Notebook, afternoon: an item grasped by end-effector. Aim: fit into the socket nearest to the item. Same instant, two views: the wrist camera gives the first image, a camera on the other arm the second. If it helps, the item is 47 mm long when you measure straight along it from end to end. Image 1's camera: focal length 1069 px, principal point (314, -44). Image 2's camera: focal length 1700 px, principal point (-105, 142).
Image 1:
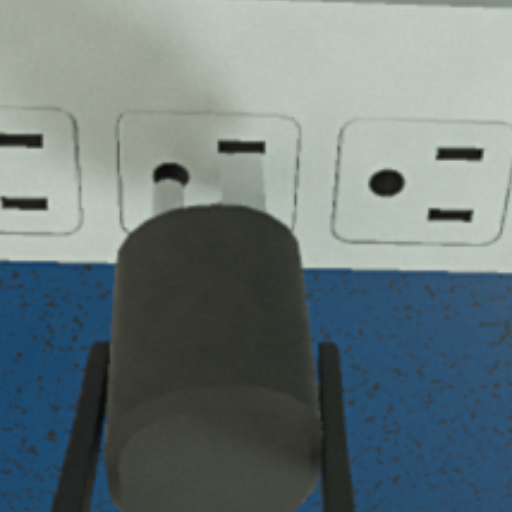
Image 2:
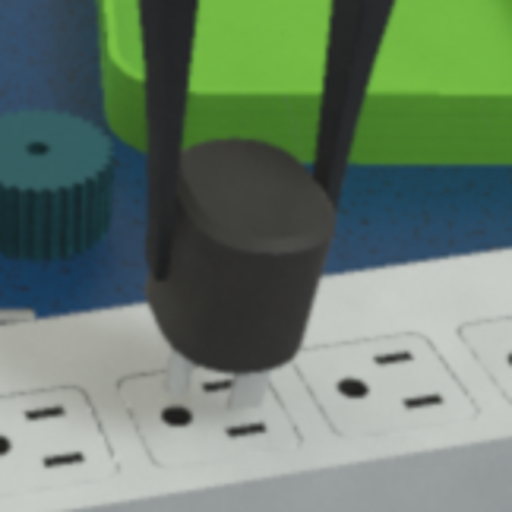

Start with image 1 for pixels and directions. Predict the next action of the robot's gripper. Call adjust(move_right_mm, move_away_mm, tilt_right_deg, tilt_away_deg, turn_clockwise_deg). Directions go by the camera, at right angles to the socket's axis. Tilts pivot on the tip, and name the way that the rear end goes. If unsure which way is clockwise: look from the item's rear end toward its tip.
adjust(0.1, 2.2, -5, -5, 1)
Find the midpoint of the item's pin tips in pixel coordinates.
(206, 186)
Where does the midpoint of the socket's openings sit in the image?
(208, 178)
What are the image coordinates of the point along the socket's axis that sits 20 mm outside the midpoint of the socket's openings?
(199, 270)
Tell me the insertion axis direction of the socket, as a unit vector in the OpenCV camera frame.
[-0.03, -0.48, 0.88]
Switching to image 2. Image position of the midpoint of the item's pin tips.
(204, 385)
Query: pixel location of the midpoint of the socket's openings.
(207, 411)
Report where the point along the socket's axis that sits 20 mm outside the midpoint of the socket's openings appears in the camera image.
(214, 326)
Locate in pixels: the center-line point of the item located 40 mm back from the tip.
(245, 217)
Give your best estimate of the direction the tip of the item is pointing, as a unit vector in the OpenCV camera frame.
[-0.07, 0.80, 0.60]
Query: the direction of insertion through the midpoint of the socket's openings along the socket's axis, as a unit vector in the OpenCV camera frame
[0.03, 0.84, 0.54]
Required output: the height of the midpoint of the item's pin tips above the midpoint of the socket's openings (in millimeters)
4.6 mm
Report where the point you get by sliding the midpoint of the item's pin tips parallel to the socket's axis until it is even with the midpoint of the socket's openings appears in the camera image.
(203, 404)
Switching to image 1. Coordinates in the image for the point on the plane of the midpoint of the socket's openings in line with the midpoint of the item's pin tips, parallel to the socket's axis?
(208, 167)
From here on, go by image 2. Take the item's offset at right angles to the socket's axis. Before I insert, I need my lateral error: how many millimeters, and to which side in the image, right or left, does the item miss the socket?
0.8 mm, left
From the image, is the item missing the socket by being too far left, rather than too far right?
Yes
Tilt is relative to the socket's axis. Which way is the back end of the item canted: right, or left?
It's canted right.
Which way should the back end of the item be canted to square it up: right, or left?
It should be canted left.
